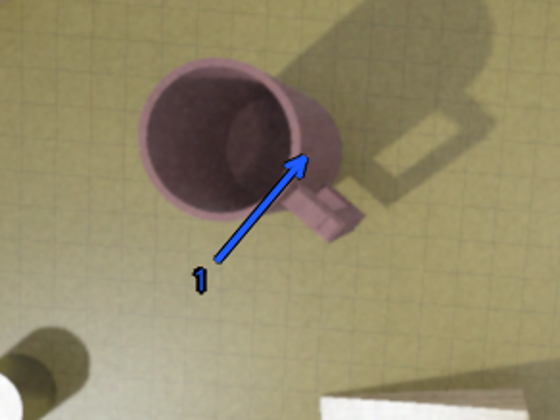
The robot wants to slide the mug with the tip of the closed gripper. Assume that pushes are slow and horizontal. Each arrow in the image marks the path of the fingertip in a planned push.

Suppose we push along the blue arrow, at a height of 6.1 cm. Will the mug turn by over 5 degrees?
Yes
